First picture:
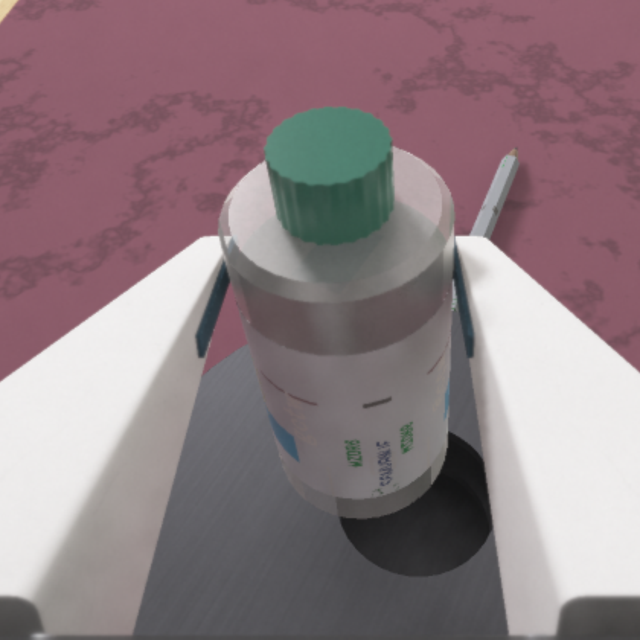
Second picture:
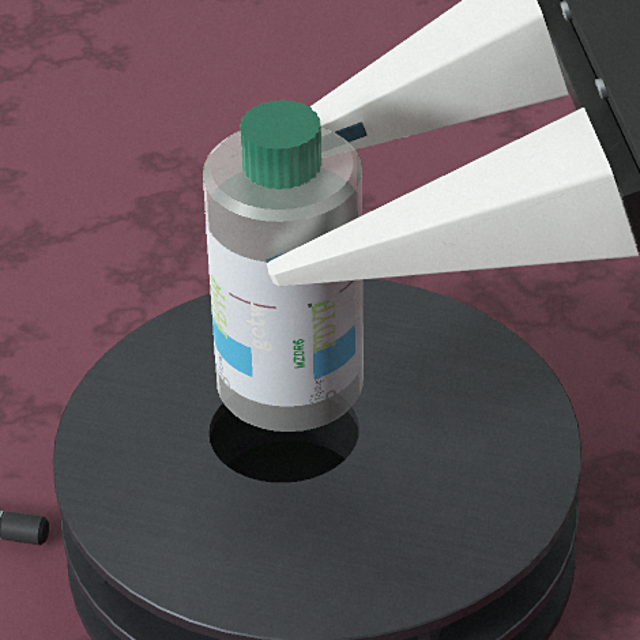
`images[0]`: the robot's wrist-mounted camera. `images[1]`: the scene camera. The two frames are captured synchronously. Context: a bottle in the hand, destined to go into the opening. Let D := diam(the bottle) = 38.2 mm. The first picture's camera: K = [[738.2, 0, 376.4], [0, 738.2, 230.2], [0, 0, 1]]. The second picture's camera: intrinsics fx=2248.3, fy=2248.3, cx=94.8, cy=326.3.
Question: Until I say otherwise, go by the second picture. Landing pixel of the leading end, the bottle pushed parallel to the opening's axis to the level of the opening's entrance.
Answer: (294, 461)

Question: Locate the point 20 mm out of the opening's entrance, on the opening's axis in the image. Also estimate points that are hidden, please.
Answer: (280, 375)

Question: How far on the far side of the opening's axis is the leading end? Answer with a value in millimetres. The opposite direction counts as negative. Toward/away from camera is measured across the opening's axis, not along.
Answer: -12.5

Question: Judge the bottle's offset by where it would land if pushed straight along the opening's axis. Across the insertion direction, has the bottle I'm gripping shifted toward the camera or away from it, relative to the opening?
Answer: It has shifted toward the camera.

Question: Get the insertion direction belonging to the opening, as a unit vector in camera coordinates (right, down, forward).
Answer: [0.10, 0.76, 0.65]

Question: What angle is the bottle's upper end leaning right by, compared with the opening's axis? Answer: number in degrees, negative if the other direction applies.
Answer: 1

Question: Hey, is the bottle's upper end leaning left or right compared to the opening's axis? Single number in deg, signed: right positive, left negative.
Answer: 1

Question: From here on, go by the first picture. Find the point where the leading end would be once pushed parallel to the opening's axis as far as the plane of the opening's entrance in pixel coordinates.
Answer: (366, 498)

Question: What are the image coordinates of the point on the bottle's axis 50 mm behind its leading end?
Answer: (346, 300)

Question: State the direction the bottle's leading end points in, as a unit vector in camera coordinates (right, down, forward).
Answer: [0.05, 0.72, 0.70]

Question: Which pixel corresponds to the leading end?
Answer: (363, 441)

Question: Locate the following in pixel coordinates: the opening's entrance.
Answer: (416, 494)

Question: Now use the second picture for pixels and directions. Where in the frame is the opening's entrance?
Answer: (283, 430)

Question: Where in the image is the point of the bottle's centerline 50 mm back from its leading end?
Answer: (284, 239)

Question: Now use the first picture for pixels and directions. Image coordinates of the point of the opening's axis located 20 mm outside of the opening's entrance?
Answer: (417, 454)

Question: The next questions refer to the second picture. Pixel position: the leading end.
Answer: (290, 385)

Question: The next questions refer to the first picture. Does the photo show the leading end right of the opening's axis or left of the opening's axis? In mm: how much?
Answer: Left, 12.6 mm

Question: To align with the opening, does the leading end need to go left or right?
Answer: Right
